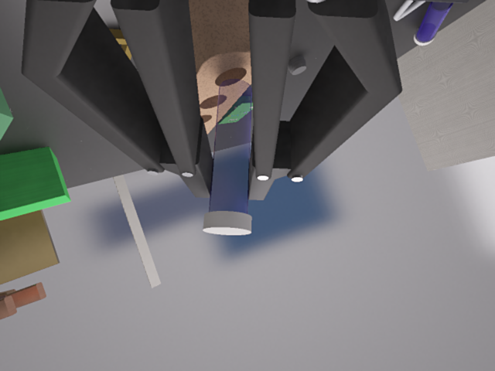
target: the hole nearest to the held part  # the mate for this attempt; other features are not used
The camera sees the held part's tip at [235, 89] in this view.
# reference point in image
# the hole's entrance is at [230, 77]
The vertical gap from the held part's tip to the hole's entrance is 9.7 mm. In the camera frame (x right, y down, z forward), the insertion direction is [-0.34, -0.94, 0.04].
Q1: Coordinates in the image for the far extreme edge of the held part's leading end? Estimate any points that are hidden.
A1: [237, 98]
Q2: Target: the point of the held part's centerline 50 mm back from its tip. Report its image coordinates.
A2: [231, 155]
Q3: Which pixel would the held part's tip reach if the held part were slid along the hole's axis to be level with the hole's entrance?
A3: [230, 76]
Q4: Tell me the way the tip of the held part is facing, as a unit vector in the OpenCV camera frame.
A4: [0.04, -0.95, 0.32]
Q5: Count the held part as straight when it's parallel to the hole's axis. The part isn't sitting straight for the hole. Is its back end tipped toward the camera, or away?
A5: Toward
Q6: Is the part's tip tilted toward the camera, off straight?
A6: No.
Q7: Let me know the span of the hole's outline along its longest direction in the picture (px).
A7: 34 px
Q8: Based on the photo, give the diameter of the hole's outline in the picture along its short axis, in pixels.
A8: 15 px
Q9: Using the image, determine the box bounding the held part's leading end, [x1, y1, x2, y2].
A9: [220, 78, 250, 98]
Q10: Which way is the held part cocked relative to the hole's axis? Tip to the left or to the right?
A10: right
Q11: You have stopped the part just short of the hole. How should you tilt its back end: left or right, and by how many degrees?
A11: Right, 20°
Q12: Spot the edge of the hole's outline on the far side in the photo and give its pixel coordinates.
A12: [233, 84]
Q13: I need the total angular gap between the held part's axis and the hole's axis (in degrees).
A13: 27°
